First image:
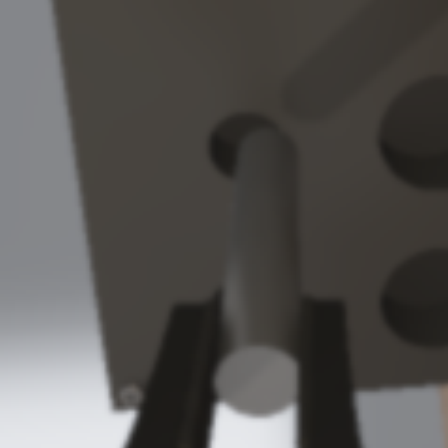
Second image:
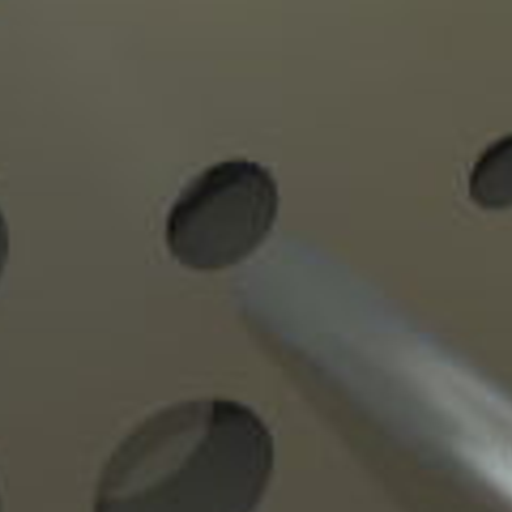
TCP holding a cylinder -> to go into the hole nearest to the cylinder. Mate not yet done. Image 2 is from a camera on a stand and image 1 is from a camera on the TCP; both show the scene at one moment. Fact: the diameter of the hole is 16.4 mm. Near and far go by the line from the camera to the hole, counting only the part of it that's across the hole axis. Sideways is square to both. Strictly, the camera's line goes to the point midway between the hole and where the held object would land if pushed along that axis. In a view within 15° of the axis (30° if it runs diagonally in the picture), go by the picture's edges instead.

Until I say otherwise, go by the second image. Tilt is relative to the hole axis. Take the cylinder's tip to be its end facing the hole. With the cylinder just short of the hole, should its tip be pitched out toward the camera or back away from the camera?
Out toward the camera
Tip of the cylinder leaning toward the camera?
No
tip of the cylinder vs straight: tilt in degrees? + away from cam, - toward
+2°
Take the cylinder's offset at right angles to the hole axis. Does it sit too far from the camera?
Yes.
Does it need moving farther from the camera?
No.
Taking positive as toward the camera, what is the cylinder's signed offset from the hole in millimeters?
-5.1 mm
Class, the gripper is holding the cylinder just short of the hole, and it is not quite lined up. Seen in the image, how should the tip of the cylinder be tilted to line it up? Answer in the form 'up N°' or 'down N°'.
up 3°
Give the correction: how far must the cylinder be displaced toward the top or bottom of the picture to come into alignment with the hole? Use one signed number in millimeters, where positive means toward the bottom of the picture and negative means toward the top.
-1.1 mm
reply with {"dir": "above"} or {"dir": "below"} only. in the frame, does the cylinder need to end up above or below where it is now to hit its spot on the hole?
{"dir": "above"}
